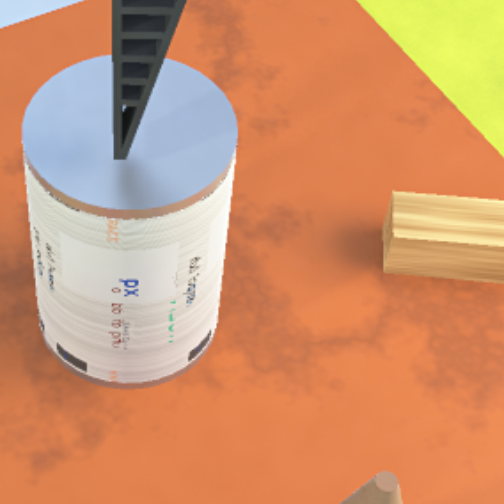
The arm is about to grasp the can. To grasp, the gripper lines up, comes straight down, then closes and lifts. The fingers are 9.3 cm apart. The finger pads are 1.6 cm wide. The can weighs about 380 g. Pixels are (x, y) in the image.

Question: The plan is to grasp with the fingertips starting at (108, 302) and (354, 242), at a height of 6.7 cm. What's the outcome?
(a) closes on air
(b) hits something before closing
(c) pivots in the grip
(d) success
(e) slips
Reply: b
